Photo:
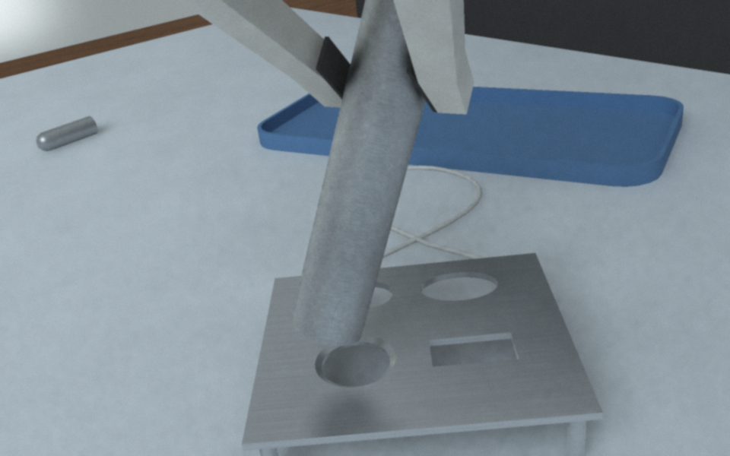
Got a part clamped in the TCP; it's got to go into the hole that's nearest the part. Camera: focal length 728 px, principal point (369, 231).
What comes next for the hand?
Tilt the part's top 21 degrees to the left and 5 degrees toward the viewer, pivoting on its tip. Shift the part 7.2 mm to the right and 5.8 mm away from the viewer. Then push it straight in.
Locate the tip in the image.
(326, 326)
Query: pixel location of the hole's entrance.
(355, 360)
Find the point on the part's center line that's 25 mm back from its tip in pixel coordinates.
(345, 251)
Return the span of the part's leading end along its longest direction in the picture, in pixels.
72 px
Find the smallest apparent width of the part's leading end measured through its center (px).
34 px
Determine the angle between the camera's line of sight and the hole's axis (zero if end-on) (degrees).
52 degrees
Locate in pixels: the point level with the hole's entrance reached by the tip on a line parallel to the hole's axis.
(334, 375)
